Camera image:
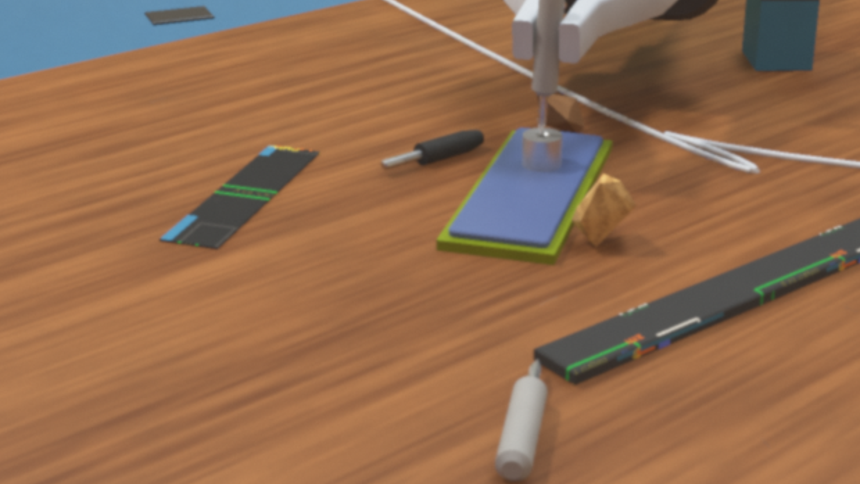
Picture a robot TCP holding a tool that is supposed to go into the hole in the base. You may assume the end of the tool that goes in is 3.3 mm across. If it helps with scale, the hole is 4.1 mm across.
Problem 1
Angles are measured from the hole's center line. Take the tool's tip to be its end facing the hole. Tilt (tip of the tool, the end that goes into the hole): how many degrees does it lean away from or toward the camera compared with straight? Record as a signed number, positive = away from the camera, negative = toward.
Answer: -3°

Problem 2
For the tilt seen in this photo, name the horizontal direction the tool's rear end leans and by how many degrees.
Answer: Right, 3°
